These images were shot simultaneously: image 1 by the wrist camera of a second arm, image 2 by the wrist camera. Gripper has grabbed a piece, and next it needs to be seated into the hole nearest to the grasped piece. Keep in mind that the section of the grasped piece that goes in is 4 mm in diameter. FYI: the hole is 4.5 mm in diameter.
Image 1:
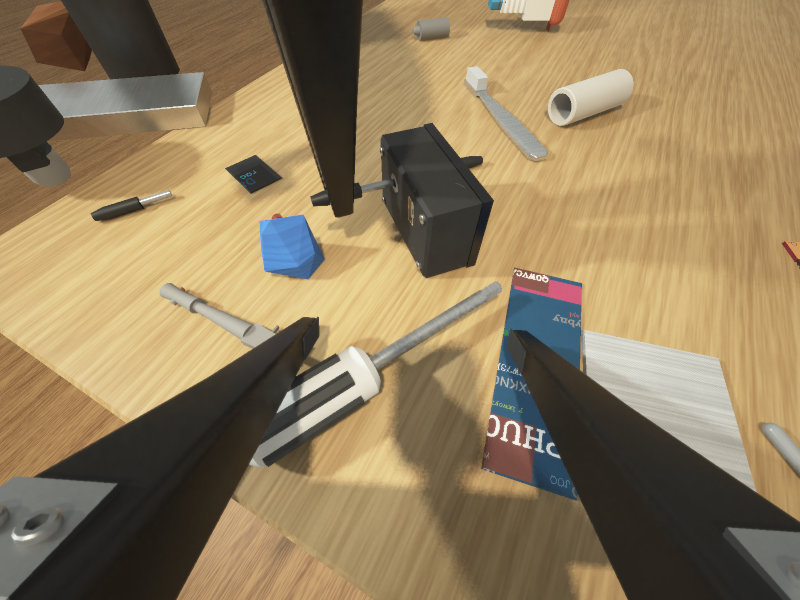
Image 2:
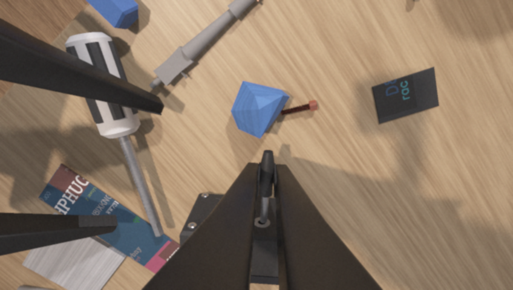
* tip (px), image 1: (392, 182)
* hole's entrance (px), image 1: (394, 183)
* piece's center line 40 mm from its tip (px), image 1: (317, 200)
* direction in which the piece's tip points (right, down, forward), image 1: [0.93, -0.29, 0.21]
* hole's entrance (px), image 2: (261, 222)
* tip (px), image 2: (263, 221)
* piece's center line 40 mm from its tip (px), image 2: (268, 156)
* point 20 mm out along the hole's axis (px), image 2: (263, 191)
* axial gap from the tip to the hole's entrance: 0.4 mm
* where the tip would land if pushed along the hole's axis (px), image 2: (263, 222)
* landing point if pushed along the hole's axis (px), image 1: (393, 182)
